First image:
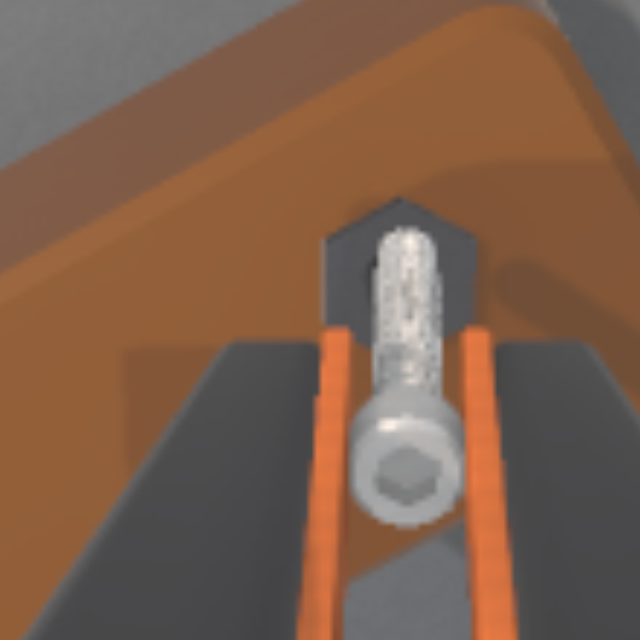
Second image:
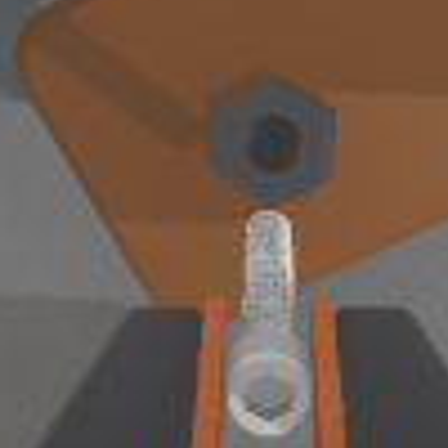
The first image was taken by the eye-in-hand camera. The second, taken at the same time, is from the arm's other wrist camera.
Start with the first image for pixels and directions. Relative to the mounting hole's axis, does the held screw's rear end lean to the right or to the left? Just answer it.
Left
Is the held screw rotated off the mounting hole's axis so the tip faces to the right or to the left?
Right
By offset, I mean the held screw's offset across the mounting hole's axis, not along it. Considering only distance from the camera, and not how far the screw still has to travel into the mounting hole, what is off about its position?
It is too close to the camera
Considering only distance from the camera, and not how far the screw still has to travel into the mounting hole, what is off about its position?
It is too close to the camera
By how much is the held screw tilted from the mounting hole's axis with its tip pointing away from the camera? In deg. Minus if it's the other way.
1.6
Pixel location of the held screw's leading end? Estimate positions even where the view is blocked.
(407, 255)
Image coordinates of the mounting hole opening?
(400, 283)
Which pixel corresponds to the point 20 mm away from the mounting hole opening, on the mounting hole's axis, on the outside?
(432, 425)
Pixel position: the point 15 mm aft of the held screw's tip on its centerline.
(407, 360)
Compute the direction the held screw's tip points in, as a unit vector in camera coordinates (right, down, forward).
[0.00, -0.25, 0.97]
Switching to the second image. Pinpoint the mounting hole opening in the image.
(274, 144)
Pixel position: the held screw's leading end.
(268, 230)
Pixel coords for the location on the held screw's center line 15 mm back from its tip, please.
(268, 310)
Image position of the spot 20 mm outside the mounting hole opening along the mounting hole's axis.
(249, 231)
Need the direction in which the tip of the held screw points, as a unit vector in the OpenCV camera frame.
[0.00, -0.25, 0.97]
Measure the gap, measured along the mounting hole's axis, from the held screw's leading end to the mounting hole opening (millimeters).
7.1
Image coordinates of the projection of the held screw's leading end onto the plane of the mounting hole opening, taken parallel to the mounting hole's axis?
(276, 200)
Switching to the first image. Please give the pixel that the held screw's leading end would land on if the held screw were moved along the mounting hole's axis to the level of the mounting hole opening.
(397, 213)
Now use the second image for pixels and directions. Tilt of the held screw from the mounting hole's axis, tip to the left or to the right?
Left
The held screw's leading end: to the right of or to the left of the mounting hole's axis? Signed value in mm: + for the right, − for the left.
1.5
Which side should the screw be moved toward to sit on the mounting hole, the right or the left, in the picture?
left
